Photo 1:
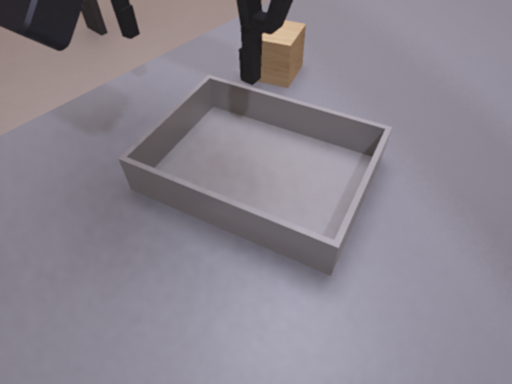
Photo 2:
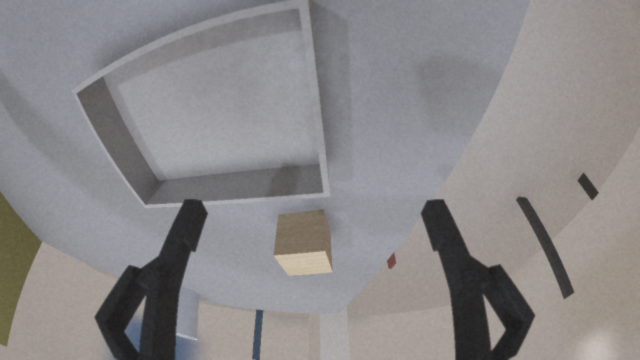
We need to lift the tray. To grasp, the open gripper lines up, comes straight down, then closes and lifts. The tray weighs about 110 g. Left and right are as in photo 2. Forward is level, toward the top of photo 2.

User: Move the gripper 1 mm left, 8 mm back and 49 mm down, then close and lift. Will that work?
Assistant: Yes
